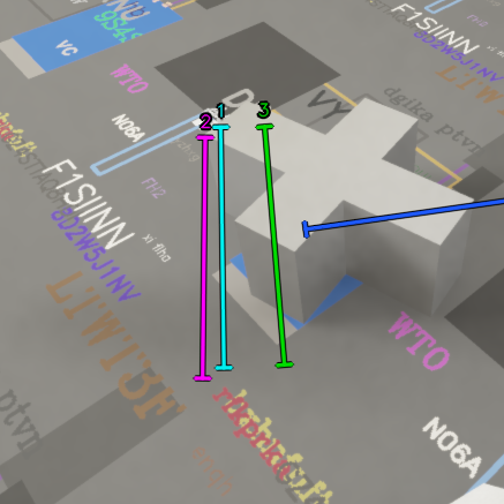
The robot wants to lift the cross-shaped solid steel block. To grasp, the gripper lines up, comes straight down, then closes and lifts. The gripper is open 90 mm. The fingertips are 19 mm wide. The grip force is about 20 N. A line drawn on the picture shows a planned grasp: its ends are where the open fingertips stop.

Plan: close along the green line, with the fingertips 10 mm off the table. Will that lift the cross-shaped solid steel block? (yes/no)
yes
